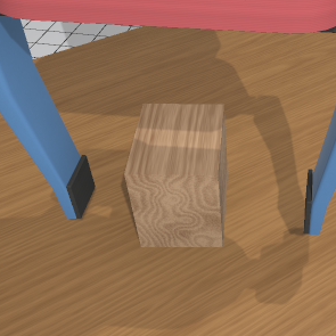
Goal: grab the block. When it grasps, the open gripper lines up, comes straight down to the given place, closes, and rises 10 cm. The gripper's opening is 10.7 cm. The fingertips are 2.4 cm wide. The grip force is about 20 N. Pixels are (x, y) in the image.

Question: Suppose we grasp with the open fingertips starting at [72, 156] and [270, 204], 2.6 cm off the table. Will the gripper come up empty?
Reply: No
